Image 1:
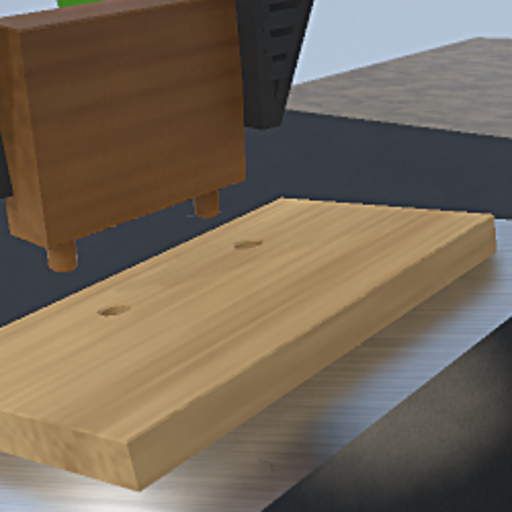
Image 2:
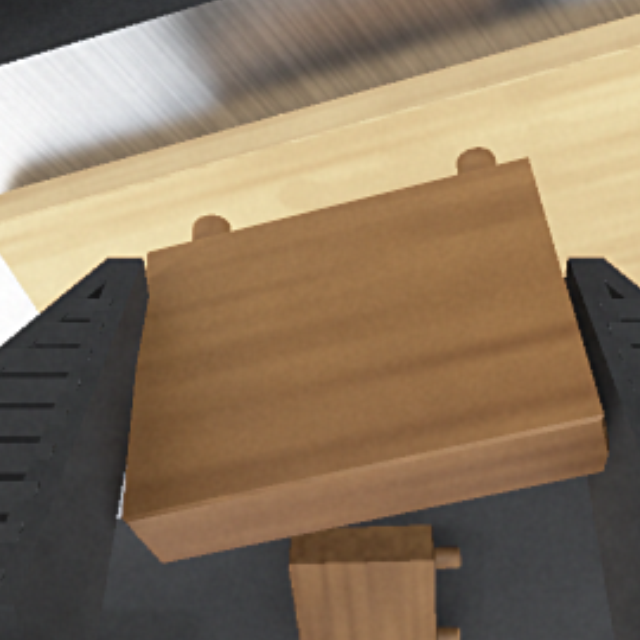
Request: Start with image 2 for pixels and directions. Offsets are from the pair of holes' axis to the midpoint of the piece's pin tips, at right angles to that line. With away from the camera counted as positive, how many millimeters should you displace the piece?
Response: 9.2 mm
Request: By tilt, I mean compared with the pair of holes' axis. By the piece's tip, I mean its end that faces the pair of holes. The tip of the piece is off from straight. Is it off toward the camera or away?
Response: toward
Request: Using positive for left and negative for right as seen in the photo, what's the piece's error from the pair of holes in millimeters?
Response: +4.1 mm
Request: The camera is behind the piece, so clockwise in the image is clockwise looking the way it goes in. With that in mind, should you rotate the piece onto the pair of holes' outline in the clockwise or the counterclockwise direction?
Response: Rotate it in the counterclockwise direction.
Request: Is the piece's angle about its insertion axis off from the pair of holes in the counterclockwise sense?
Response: No.
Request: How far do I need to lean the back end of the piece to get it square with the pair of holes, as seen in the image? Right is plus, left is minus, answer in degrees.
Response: -5°
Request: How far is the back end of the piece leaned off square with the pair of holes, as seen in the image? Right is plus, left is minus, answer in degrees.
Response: 5°
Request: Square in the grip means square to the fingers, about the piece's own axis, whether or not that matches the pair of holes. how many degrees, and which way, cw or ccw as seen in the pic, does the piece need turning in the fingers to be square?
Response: 16° cw
